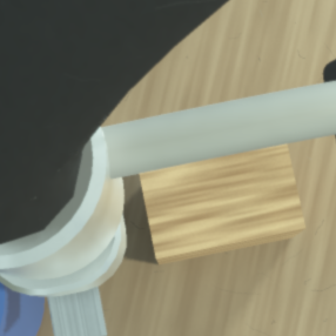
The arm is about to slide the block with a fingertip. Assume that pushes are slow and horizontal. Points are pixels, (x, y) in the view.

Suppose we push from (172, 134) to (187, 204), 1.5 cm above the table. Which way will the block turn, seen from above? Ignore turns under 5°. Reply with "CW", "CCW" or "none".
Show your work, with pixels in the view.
In the view, it goes mostly down.
The center of mass is at (219, 204).
The push's line passes left of the center of mass.
Pushing down, left of the center of mass, turns it counterclockwise.
Answer: CCW
